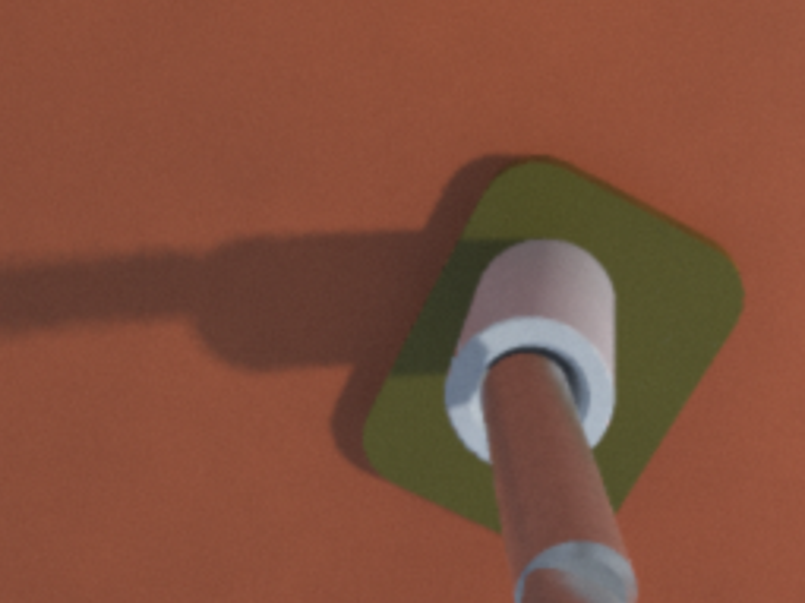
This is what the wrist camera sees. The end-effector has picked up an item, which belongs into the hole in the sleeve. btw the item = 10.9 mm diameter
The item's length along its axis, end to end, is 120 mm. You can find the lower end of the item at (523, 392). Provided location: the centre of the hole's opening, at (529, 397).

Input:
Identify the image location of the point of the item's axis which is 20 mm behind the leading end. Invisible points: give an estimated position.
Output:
(539, 454)
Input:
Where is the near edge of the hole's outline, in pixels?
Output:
(537, 348)
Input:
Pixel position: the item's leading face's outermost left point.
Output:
(488, 388)
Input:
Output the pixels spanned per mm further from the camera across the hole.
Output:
7.1
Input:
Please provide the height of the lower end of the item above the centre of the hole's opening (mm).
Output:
9.7
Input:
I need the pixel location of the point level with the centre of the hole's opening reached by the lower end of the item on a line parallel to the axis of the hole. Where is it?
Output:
(528, 366)
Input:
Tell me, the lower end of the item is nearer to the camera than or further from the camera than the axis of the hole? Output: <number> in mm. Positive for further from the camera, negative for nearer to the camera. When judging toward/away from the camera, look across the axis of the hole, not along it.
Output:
-4.2
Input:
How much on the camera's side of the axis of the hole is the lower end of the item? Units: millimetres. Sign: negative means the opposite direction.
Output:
4.2
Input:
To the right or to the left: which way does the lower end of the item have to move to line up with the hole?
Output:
Right
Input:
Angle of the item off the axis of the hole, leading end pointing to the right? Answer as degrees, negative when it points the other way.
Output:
-8
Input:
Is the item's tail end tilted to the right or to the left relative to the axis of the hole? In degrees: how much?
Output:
8 degrees right
